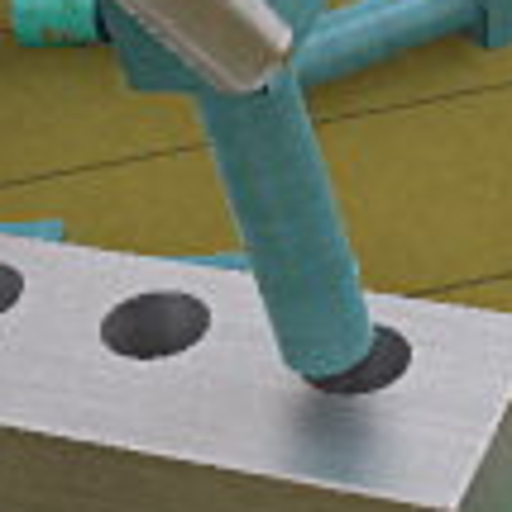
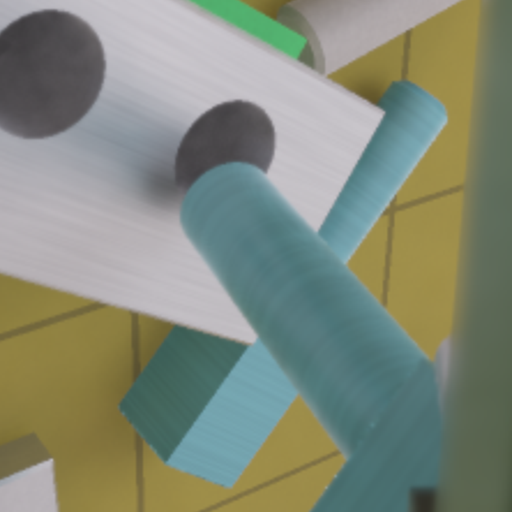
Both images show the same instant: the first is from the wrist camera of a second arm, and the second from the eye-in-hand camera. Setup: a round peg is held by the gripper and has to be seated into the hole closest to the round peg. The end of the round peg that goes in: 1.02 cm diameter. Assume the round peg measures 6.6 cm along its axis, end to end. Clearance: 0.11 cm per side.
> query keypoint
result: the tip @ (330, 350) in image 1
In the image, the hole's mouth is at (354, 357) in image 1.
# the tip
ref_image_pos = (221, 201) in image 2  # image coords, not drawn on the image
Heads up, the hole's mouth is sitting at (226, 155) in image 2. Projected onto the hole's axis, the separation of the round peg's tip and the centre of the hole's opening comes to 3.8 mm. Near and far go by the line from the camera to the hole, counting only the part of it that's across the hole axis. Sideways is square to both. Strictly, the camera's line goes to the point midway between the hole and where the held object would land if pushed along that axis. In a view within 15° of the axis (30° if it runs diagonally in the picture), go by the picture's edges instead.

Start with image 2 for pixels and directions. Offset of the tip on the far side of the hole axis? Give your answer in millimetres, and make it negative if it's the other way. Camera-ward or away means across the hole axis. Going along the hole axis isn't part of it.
-0.1

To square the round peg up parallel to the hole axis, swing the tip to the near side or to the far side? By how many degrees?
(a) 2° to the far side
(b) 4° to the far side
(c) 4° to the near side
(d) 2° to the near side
c

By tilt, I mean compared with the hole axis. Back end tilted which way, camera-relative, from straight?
Toward the camera.
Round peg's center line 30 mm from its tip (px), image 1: (257, 129)
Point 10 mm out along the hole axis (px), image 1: (345, 282)
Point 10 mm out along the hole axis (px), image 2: (280, 195)
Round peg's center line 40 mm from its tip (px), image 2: (427, 457)
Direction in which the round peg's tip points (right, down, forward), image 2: [-0.42, -0.48, 0.77]
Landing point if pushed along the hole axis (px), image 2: (202, 185)
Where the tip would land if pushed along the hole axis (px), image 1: (333, 378)

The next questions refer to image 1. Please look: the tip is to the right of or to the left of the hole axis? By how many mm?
Left, 2.4 mm

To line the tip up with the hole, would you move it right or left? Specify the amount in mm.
Right, 2.4 mm

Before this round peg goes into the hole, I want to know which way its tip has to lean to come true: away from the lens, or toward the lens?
Toward the lens

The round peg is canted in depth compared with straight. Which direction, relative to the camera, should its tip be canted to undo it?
Toward the camera
